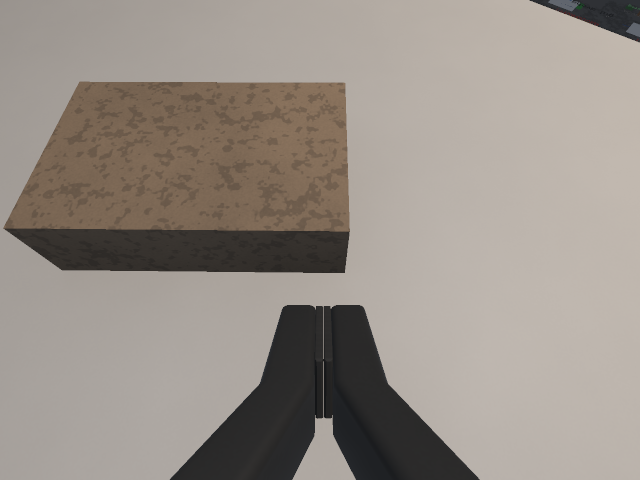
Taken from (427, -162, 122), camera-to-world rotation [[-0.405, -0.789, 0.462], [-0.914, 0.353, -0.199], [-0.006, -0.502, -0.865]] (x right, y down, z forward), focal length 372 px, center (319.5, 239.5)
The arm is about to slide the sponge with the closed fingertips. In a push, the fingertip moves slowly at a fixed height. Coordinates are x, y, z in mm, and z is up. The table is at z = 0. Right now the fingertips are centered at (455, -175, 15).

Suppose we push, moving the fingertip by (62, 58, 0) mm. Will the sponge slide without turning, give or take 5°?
No

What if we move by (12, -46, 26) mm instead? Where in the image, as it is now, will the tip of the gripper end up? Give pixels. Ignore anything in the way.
(459, 197)

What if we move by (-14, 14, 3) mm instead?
(295, 398)

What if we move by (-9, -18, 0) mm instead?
(393, 334)

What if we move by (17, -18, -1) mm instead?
(353, 262)
